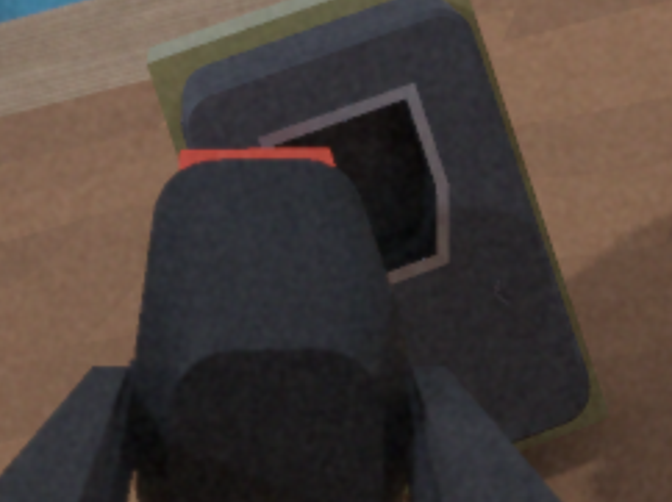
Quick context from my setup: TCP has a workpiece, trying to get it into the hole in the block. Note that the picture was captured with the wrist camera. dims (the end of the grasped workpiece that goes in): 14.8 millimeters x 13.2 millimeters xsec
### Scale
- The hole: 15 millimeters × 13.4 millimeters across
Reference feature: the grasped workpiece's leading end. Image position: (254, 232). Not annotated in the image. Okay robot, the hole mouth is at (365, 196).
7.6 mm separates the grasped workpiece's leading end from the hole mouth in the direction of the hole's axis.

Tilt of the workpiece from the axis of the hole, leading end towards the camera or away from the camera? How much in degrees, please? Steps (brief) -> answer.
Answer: If it were straight, the workpiece would be seen about 20° from end-on
It's seen about 20° from end-on
Its tail end leans 20 - 20 = 0°
Answer: 0°

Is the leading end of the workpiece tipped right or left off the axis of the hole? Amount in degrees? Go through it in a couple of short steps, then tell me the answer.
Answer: Leading end at (254, 232)
30 mm back along its center line: (270, 402)
If it were straight, that would be at (277, 397)
The difference has a component of 8.6 px left
At about 15.49 px/mm, that's 8.6 / 15.49 = 0.6 mm
Its tail end leans asin(0.6 / 30) = 1° that way, so its leading end points right
Answer: 1° right

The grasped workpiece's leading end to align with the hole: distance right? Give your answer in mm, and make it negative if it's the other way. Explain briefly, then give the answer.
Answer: Leading end at (254, 232), hole at (365, 196)
Gap along the axis ≈ 7.6 mm
Pushed straight in, it lands at (250, 203)
Its miss has a component of 112.3 px left
Scale that way ≈ 10.58 px/mm
Offset = 112.3 / 10.58 = 10.6 mm
Answer: 10.6

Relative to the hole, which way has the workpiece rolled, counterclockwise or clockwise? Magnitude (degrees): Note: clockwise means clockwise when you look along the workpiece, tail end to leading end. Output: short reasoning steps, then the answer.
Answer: Across its leading end, its midline runs from (180, 233) to (329, 230)
Matched to the hole, that would run from (184, 257) to (325, 207)
So it's rolled about 18° clockwise
Answer: 18° clockwise
